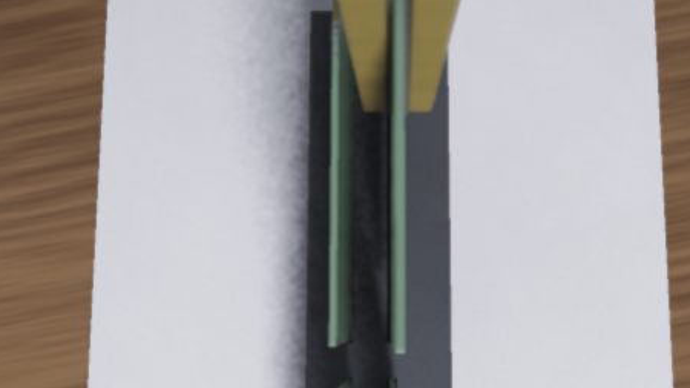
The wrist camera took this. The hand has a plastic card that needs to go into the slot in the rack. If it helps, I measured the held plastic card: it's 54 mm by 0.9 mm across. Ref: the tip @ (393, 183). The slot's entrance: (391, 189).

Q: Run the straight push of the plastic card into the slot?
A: Yes. It's lined up and straight, so slide it straight in.
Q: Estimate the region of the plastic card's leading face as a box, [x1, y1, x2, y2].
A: [390, 41, 396, 332]
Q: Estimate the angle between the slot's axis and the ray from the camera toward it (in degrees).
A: 8
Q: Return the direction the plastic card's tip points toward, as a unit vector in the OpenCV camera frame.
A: [0.00, 0.18, 0.98]
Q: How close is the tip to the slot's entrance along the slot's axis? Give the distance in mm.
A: Hard to tell from nearly end-on: probably 4 to 23 mm. A side view would help.
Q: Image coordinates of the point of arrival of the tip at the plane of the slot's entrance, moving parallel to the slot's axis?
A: (393, 189)
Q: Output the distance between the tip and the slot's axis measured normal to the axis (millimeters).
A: 0.3
